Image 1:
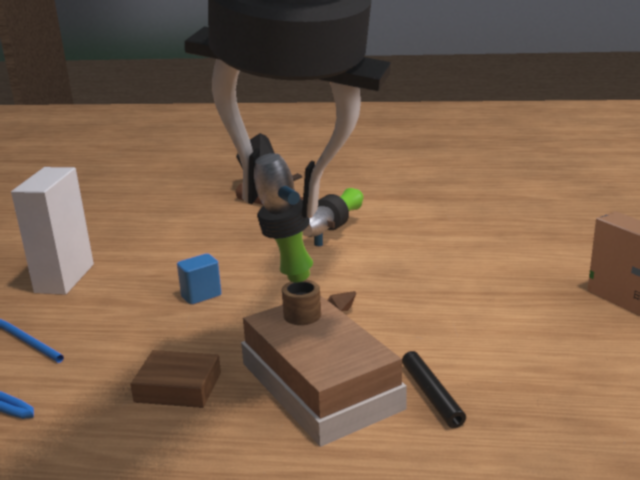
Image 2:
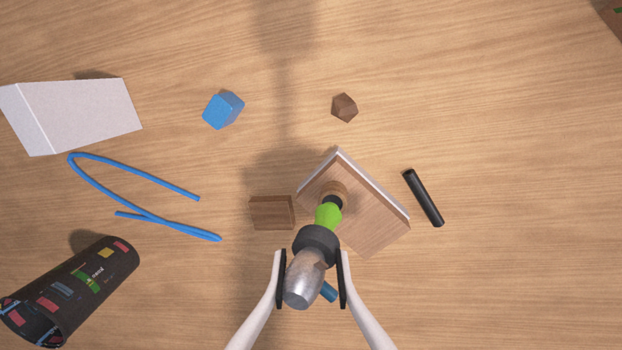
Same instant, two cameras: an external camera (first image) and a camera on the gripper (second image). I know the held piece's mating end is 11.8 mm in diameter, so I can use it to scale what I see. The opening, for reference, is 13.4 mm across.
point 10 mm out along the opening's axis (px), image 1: [299, 270]
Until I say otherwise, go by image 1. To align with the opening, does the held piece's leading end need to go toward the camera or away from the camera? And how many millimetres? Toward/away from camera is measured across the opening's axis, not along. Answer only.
toward, 0.2 mm
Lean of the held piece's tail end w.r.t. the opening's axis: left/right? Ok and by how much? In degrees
left, 10°
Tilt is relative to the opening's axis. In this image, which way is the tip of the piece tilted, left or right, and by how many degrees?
Right, 10 degrees
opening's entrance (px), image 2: [332, 203]
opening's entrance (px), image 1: [300, 288]
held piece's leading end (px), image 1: [299, 276]
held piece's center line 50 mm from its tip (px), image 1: [275, 188]
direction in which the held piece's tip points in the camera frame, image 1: [0.21, 0.85, 0.48]
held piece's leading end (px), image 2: [330, 209]
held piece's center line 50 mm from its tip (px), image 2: [306, 272]
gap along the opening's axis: 6.7 mm
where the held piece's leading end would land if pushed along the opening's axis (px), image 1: [299, 287]
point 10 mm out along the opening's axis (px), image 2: [330, 211]
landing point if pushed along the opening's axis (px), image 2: [331, 203]
